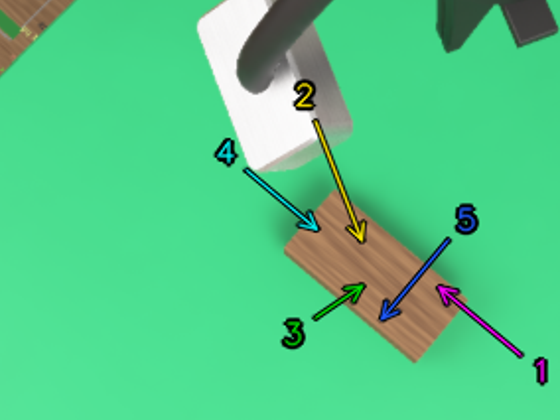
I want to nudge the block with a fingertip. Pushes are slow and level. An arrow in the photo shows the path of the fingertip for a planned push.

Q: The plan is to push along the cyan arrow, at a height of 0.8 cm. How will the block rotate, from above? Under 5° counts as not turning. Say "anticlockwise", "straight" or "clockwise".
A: straight
